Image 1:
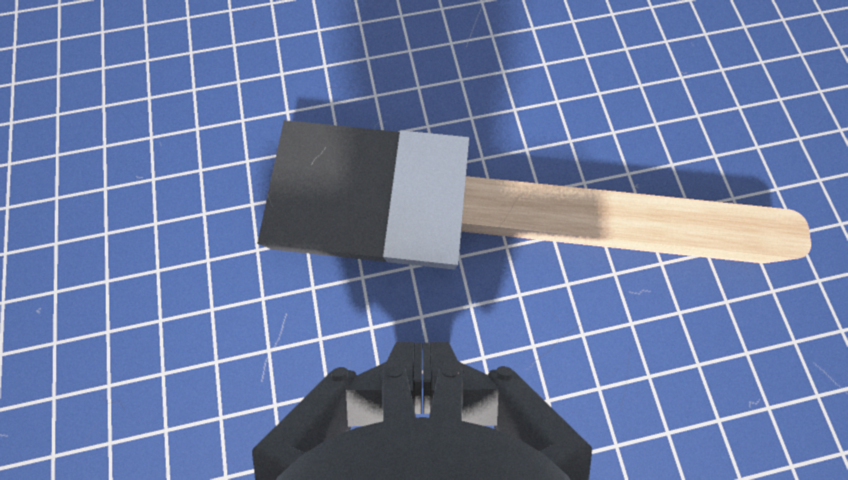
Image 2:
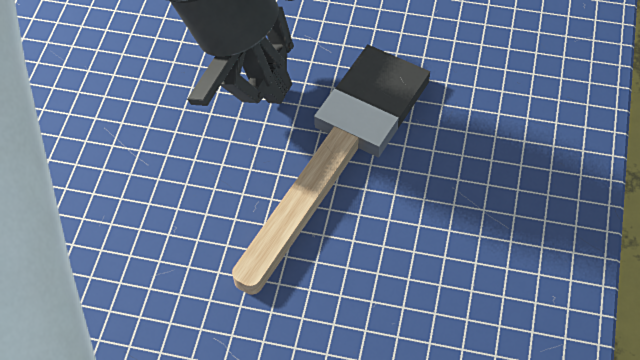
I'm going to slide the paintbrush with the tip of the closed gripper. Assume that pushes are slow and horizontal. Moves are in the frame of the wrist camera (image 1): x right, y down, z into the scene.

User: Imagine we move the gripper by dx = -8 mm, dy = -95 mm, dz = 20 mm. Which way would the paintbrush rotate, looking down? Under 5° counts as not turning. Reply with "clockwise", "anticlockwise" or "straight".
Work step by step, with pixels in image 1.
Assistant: The push goes from (422, 356) to (403, 104).
In image 1, it goes mostly up.
The center of mass is at (473, 205).
The push's line passes left of the center of mass.
Pushing up, left of the center of mass, turns it clockwise.
Answer: clockwise

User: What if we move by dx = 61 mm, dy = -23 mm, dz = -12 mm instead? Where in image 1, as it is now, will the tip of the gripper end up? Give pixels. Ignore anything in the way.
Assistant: (617, 294)
